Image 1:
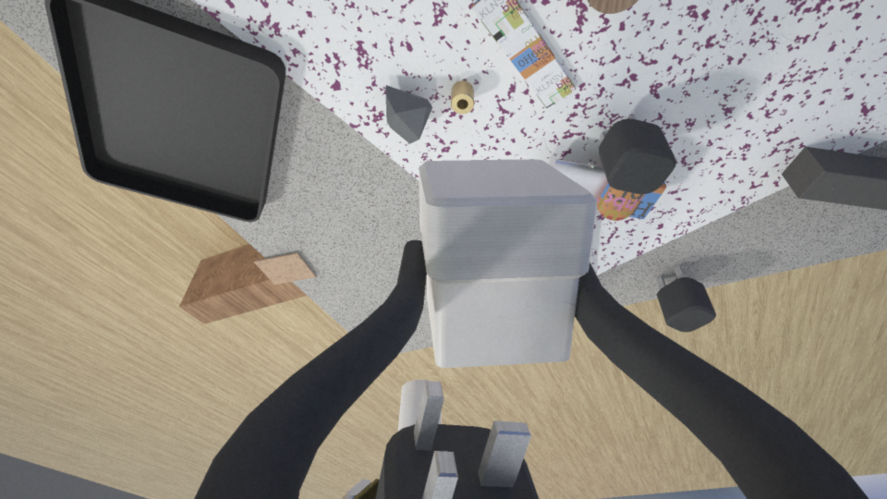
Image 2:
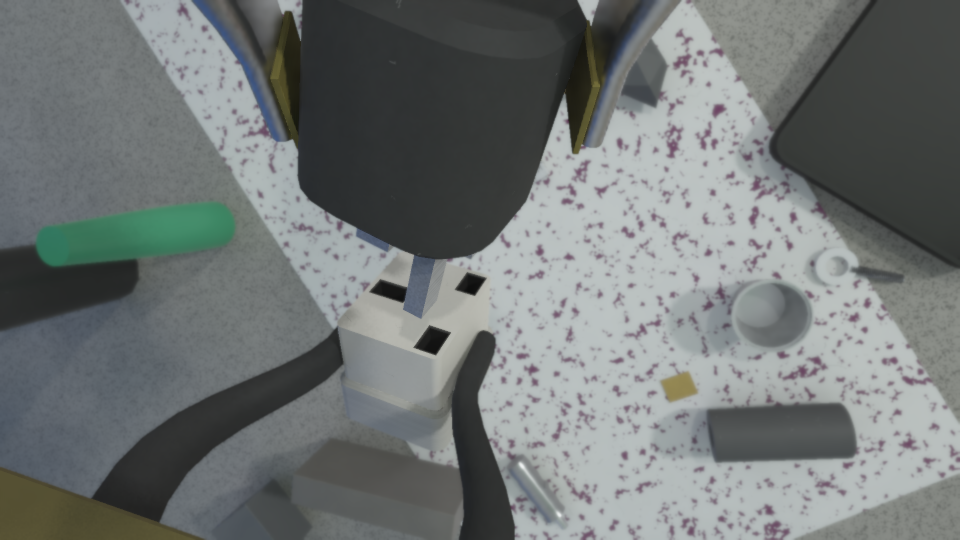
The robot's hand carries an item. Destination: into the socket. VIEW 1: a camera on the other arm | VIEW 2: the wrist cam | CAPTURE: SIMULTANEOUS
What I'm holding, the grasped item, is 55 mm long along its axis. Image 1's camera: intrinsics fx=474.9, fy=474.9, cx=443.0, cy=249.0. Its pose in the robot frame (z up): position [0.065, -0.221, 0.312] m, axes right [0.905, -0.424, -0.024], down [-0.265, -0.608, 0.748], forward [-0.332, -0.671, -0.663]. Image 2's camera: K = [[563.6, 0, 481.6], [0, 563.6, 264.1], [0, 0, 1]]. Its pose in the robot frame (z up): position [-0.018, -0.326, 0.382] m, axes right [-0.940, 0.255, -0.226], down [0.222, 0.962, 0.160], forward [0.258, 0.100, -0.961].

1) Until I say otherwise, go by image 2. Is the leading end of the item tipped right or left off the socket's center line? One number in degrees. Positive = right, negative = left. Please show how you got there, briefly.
Leading end at [406, 256]
50 mm back along its center line: [453, 15]
If it were straight, that would be at [392, 2]
The difference has a component of 60.0 px right
At about 6.45 px/mm, that's 60.0 / 6.45 = 9.3 mm
Its rear end leans asin(9.3 / 50) = 11° that way, so its leading end points left
Answer: -11
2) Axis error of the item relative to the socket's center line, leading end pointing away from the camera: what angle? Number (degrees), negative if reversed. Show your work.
If it were straight, the item would be seen about 53° from end-on
It's seen about 50° from end-on
Its rear end leans 53 - 50 = 3° toward the camera, so its leading end points away from the camera
Answer: 3
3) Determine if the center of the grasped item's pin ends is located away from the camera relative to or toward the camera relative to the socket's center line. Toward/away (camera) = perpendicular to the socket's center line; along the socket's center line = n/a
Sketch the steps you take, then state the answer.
Image 2: leading end at [406, 256], socket at [417, 299]
Image 1: leading end at [481, 424], socket at [490, 322]
Let g be the gap along the axis, d the offset away from image 2's camera, and s the offset to the right in image 2
s ≈ -2.1 mm
In image 2 it looks 9.0 mm out along the axis: 0.75 g + 0.66 d + 0.01 s = 9.0
In image 1 it looks 22.6 mm out along the axis: 0.87 g - 0.47 d - 0.16 s = 22.6
Solving: g = 20.4 mm, d = -9.5 mm
Answer: toward
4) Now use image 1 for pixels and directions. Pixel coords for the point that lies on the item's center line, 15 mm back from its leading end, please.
[466, 473]
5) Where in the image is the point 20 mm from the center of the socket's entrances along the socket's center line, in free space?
[487, 395]
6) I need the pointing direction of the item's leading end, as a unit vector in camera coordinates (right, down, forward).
[0.20, -0.91, -0.37]
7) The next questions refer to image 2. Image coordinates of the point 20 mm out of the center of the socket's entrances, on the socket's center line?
[415, 232]
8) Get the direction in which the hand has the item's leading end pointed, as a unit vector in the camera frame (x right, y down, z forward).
[-0.23, 0.74, 0.63]
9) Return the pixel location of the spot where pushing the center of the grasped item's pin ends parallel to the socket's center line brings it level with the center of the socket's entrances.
[410, 326]
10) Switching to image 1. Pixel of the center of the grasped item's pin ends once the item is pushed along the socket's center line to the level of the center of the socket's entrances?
[484, 346]
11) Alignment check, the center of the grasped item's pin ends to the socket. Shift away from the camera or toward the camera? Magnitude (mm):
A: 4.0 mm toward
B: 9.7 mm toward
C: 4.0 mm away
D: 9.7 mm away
D
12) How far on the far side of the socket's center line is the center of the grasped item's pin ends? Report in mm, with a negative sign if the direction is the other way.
-9.7
